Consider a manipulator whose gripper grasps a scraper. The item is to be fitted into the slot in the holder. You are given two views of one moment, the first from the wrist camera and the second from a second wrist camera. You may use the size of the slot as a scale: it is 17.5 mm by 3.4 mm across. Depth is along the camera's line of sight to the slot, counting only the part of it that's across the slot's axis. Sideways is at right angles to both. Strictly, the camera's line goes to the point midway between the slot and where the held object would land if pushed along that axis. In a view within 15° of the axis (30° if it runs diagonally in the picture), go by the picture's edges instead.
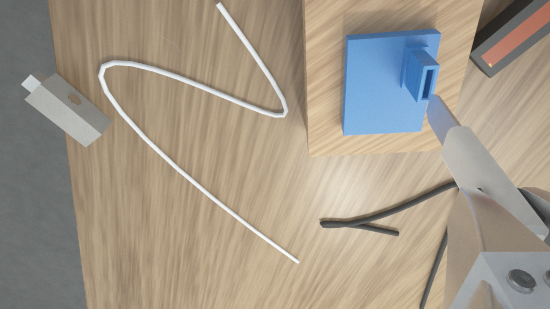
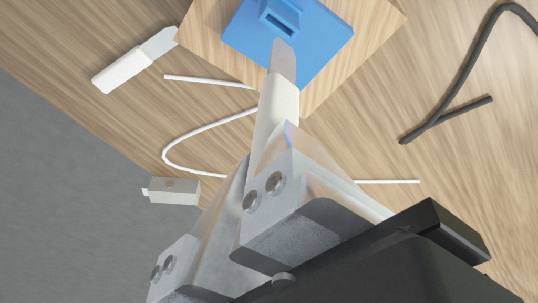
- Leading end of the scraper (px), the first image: (429, 102)
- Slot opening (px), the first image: (428, 84)
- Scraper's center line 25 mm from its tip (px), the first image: (444, 125)
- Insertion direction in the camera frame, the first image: [0.02, -0.59, 0.81]
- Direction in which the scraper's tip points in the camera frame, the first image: [0.08, -0.58, 0.81]
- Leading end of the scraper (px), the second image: (284, 43)
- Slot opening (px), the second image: (279, 25)
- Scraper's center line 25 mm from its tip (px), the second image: (282, 68)
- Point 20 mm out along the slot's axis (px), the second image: (278, 42)
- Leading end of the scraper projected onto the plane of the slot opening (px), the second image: (284, 33)
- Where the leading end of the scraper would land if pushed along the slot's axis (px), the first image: (422, 93)
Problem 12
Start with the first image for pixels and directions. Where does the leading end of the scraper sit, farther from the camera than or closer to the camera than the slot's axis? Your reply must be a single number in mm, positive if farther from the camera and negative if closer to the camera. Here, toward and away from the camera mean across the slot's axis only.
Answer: 2.8
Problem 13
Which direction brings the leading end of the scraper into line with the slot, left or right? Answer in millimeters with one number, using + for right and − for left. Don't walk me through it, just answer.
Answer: 5.1
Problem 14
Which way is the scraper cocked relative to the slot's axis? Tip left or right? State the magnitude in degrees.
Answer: 2° right
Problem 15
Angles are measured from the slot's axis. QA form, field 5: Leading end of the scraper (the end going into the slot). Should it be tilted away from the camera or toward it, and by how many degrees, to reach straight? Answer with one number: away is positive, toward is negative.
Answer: -3°
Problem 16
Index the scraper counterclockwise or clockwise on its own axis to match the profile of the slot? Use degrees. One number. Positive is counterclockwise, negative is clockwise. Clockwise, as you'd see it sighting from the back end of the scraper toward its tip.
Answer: 5
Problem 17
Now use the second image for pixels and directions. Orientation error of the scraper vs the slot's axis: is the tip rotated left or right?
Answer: Right
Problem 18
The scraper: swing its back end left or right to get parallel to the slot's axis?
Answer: Right
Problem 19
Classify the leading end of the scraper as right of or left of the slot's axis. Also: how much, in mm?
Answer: 3.2 mm right
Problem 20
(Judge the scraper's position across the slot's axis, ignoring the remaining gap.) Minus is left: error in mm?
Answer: 3.2 mm
